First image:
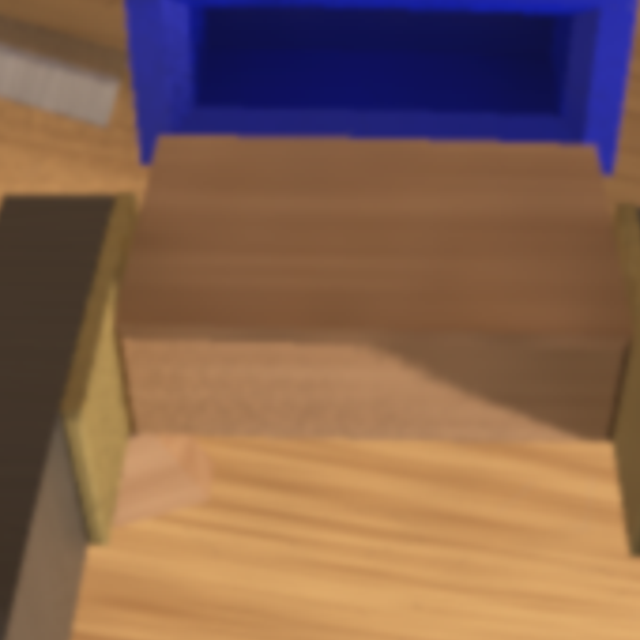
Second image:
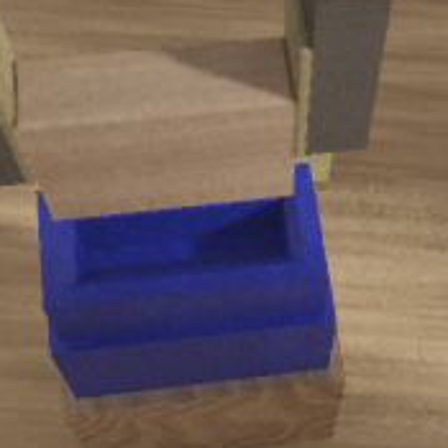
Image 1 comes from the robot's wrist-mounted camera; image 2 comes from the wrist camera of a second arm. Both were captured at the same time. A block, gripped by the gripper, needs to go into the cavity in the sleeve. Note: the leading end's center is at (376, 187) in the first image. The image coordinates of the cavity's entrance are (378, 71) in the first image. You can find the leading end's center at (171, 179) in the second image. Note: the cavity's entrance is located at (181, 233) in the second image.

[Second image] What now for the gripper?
It's lined up and straight, so guide it straight in.

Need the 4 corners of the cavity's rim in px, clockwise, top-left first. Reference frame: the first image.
(184, 15), (576, 25), (564, 127), (191, 119)

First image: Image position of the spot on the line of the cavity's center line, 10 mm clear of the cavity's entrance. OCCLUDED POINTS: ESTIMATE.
(377, 132)

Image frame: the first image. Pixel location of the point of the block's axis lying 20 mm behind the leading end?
(372, 358)

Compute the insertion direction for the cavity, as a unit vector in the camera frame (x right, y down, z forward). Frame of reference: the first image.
[-0.01, -0.66, 0.76]

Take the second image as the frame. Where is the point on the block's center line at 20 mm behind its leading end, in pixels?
(156, 96)

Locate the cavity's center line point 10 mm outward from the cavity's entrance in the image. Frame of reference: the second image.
(175, 202)

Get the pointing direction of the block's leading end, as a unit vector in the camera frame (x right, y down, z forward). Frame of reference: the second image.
[-0.04, 0.35, 0.94]

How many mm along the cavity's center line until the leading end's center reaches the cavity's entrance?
17.5 mm

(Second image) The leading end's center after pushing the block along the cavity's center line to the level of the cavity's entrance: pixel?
(181, 235)

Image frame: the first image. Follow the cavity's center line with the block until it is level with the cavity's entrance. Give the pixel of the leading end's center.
(378, 74)
